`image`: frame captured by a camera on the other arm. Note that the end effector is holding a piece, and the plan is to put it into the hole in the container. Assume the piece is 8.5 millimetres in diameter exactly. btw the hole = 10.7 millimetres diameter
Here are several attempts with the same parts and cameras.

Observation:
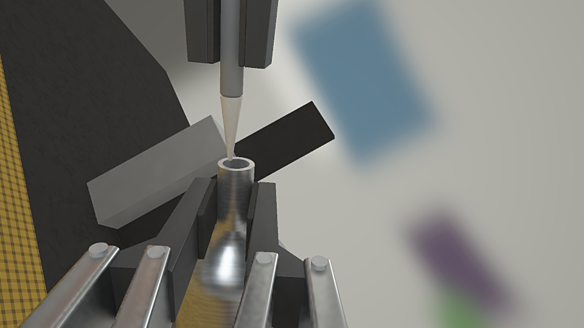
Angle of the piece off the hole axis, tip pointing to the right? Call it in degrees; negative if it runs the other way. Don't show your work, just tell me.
0
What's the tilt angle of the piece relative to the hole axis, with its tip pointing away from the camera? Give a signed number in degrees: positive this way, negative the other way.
0
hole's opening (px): (236, 163)

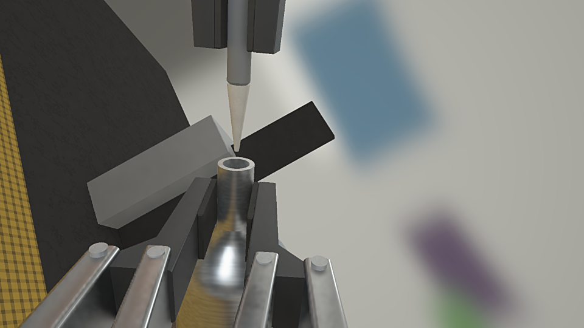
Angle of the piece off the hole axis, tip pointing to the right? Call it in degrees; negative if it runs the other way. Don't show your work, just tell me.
0
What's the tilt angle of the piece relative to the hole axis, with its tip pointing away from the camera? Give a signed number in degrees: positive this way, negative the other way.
0
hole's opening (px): (236, 163)

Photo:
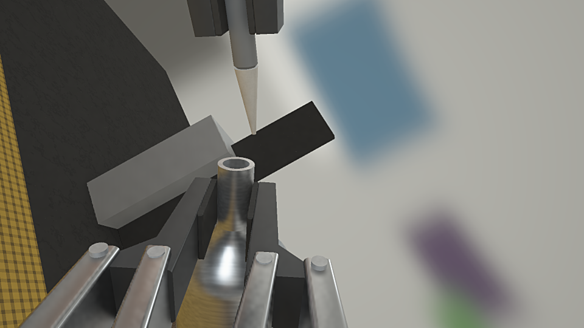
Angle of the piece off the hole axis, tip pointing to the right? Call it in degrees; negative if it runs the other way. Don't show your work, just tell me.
9
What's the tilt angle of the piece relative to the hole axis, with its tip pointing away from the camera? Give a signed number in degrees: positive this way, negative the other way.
7
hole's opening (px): (236, 163)

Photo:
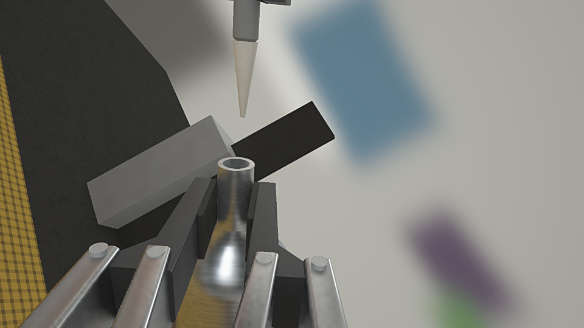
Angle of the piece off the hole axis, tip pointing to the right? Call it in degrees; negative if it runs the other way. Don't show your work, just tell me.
0
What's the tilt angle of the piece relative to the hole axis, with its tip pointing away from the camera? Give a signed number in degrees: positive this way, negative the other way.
-1
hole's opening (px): (236, 163)

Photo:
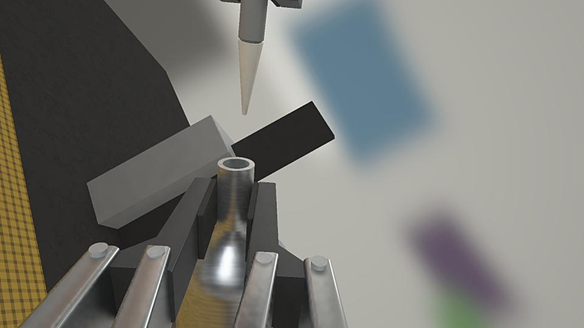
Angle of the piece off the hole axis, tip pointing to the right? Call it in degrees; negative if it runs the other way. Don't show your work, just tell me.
-3
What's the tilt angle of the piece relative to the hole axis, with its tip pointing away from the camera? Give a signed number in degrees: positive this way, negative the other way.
7
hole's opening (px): (236, 163)

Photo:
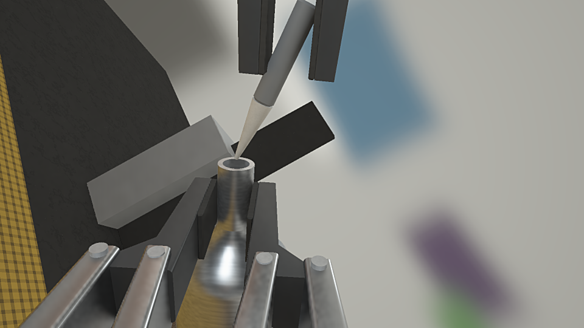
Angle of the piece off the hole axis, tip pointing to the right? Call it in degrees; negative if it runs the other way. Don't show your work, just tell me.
-21
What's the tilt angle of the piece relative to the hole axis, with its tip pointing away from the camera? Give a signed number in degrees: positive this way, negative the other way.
4
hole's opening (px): (236, 163)

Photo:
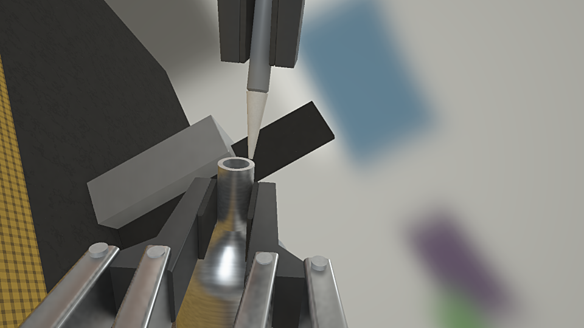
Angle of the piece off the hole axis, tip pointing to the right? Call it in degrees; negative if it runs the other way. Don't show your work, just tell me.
-4
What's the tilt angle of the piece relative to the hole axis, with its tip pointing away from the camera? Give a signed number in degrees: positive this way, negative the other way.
-14
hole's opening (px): (236, 163)

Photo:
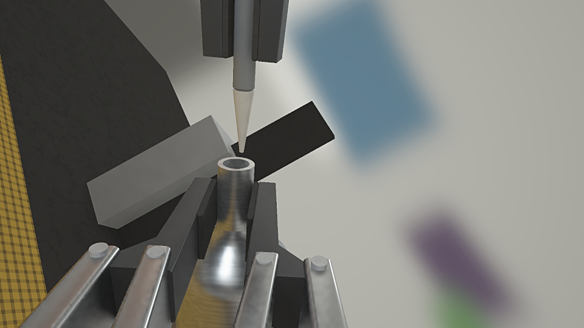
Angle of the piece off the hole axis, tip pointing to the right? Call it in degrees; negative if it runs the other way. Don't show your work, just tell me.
0
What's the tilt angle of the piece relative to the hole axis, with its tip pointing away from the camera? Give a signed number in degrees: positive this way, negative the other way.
0
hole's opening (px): (236, 163)
